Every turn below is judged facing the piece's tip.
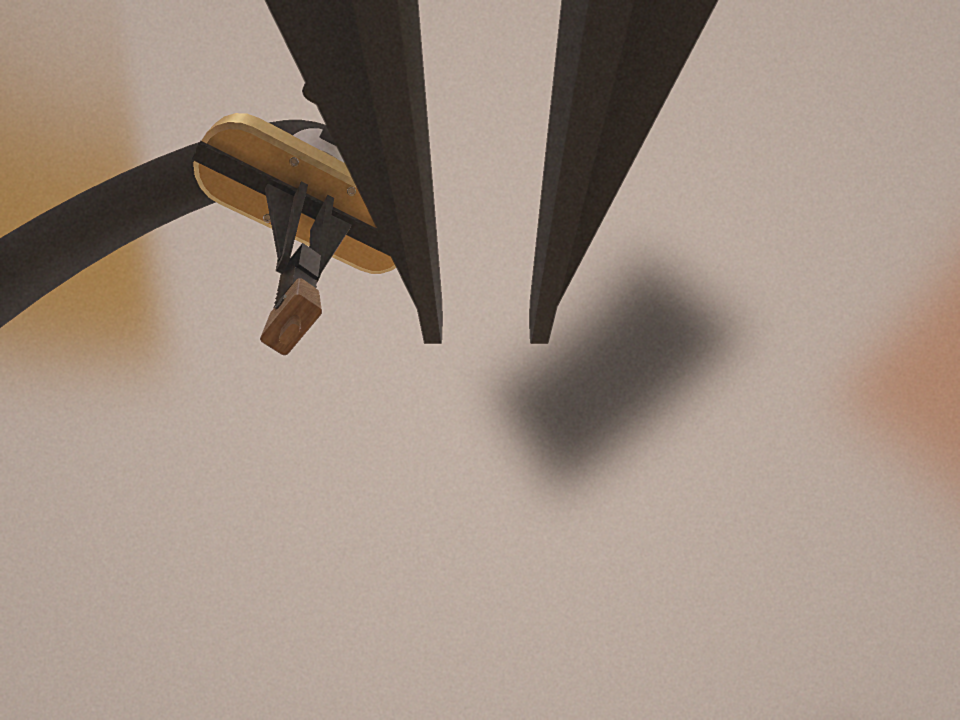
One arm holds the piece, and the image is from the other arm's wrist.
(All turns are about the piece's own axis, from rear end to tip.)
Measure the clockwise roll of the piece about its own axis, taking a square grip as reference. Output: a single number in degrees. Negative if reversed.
+11
